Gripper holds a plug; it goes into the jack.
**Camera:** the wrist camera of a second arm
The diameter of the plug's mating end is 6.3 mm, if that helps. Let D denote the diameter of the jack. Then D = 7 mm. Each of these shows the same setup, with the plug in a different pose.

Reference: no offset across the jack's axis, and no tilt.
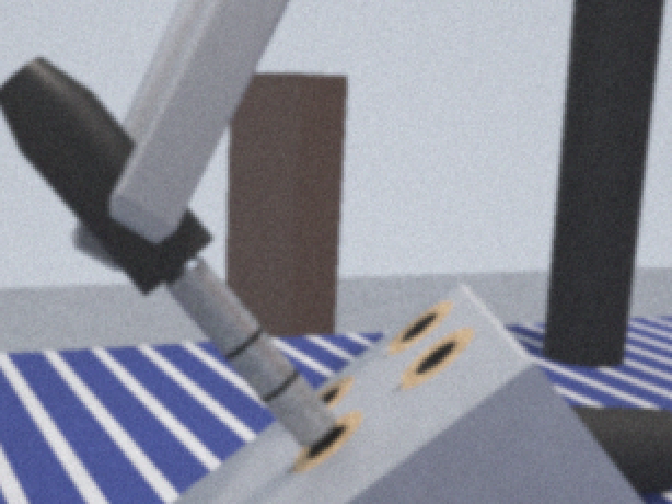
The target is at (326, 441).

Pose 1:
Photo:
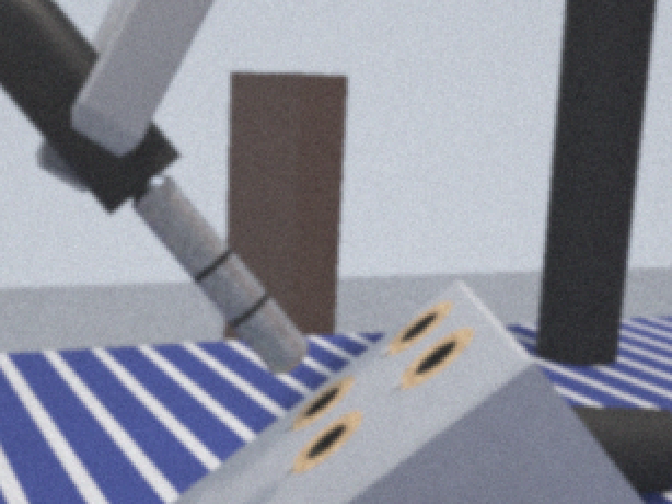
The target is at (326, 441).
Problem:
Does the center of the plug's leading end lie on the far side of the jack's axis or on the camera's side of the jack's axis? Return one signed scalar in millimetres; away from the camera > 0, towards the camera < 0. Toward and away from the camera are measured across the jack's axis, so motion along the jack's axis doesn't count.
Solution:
-1

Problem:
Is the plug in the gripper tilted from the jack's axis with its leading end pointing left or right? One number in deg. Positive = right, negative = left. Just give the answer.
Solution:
0

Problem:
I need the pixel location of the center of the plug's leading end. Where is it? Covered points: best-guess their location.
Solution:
(294, 363)

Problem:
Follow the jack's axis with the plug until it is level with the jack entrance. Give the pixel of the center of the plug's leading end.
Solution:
(347, 427)

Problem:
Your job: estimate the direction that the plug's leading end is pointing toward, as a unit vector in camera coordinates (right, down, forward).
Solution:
[0.62, 0.75, 0.22]

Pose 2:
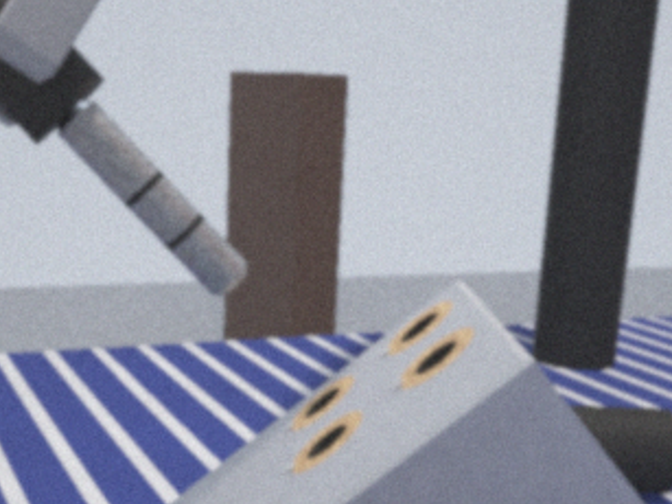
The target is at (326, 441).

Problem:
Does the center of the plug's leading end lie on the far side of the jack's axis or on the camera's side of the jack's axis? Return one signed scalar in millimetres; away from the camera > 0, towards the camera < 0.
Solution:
2

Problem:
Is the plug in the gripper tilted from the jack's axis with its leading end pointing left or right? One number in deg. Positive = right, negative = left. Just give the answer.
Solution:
4

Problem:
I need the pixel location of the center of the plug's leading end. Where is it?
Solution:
(234, 284)

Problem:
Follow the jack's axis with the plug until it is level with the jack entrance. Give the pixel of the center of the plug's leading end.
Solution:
(347, 419)

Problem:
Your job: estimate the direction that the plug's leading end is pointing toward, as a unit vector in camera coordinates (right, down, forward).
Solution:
[0.66, 0.70, 0.27]

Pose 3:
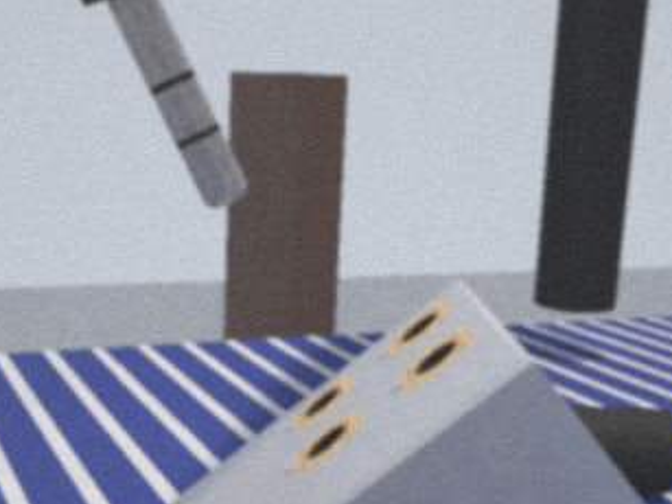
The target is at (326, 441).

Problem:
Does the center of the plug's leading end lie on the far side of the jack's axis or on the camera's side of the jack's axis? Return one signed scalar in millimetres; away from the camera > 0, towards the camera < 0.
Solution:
6

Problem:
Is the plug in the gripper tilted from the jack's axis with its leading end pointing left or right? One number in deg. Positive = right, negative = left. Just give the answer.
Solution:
-14

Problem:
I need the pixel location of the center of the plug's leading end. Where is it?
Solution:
(229, 201)

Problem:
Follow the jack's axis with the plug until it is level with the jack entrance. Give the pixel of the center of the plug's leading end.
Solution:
(378, 384)

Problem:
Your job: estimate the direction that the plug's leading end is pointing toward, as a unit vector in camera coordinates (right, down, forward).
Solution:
[0.41, 0.86, 0.28]

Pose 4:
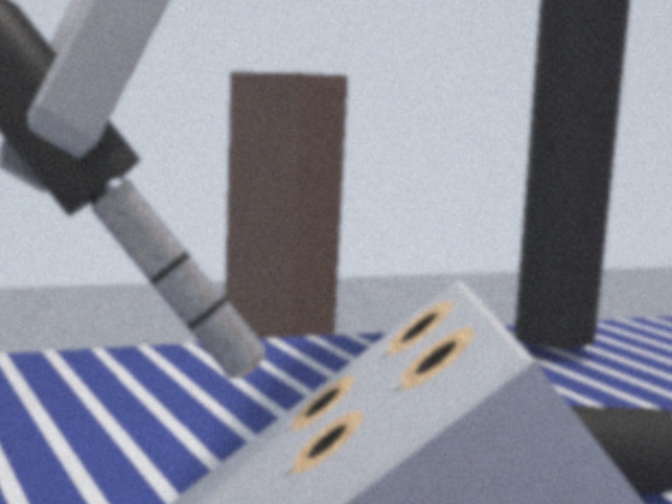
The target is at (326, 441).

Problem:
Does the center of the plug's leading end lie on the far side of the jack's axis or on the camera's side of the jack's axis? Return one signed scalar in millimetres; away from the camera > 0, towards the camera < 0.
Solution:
-1

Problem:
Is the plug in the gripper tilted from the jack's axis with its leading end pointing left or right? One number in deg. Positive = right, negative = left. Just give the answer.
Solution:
-1

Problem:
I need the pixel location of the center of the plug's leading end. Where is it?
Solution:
(251, 368)

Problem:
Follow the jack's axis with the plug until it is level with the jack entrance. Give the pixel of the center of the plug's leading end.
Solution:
(319, 449)

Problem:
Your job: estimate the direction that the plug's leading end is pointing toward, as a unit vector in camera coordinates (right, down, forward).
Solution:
[0.61, 0.77, 0.18]

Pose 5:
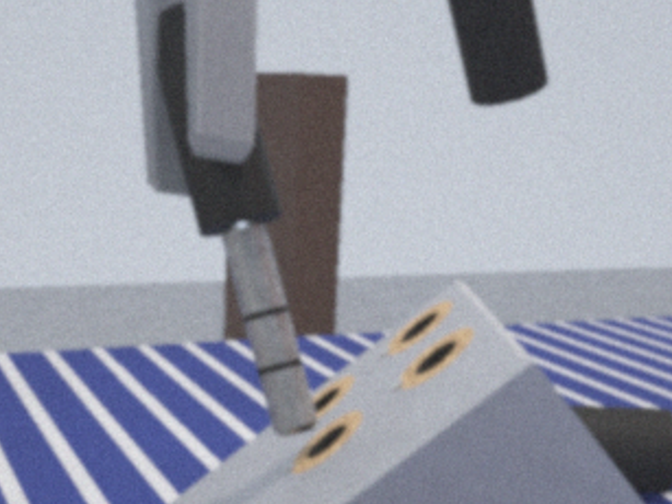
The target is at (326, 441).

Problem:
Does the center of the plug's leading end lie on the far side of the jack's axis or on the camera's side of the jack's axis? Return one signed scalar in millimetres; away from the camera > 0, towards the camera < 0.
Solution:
3

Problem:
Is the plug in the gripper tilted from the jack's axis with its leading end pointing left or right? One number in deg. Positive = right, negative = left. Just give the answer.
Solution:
-25

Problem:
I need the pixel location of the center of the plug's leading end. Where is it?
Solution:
(297, 433)

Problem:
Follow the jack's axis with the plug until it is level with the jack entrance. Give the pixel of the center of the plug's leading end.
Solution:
(310, 448)

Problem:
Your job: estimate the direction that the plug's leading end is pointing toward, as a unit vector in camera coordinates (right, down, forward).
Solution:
[0.26, 0.97, 0.00]
